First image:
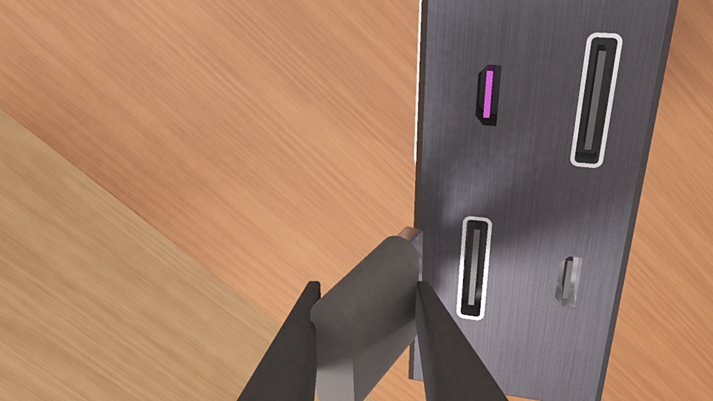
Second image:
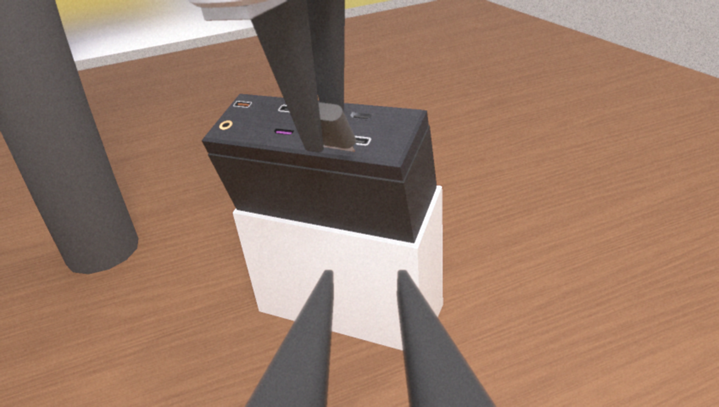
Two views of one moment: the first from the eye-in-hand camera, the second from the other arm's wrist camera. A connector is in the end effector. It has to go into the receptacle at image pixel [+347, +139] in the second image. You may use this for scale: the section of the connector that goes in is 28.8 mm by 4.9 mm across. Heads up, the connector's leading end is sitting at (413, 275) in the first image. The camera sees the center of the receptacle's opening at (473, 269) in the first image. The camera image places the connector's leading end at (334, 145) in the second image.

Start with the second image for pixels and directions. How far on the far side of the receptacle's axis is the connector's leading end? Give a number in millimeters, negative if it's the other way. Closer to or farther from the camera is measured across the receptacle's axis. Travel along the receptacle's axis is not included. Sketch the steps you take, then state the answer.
The second image: leading end at (334, 145), receptacle at (347, 139)
The first image: leading end at (413, 275), receptacle at (473, 269)
Let g be the gap along the axis, d the offset away from the second image's camera, and s the offset to the right in the second image
s ≈ -8.5 mm
In the second image it looks -1.5 mm out along the axis: 0.78 g + 0.62 d + 0.01 s = -1.5
In the first image it looks 4.6 mm out along the axis: 0.52 g - 0.53 d + 0.67 s = 4.6
Solving: g = 7.7 mm, d = -11.9 mm
Answer: -11.9

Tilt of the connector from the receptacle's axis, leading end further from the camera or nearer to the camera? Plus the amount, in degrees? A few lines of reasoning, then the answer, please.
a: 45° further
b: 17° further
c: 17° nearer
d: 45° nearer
Leading end at (334, 145)
20 mm back along its center line: (324, 127)
If it were straight, that would be at (327, 119)
The difference has a component of 5.9 px nearer to the camera
At about 1.04 px/mm, that's 5.9 / 1.04 = 5.7 mm
Its tail end leans asin(5.7 / 20) = 17° that way, so its leading end points further from the camera
Answer: b

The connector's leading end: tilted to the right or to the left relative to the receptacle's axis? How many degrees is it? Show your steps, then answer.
Leading end at (334, 145)
20 mm back along its center line: (324, 127)
If it were straight, that would be at (327, 119)
The difference has a component of 4.2 px to the left
At about 1.72 px/mm, that's 4.2 / 1.72 = 2.4 mm
Its tail end leans asin(2.4 / 20) = 7° that way, so its leading end points to the right
Answer: Right, 7°

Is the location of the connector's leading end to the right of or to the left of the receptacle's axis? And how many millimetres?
Left, 8.5 mm
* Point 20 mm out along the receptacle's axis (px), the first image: (465, 313)
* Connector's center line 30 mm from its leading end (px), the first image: (351, 342)
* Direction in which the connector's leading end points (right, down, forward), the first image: [0.53, -0.42, 0.74]
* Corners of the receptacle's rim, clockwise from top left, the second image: (328, 134), (369, 138), (366, 144), (325, 139)
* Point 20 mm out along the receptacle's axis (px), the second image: (340, 114)
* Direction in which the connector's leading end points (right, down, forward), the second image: [0.24, 0.41, 0.88]
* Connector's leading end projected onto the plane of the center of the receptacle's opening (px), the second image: (337, 154)
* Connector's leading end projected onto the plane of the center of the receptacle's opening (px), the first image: (418, 260)

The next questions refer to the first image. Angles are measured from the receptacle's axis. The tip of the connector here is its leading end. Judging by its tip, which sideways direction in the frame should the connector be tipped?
Left

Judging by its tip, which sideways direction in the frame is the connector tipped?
Right
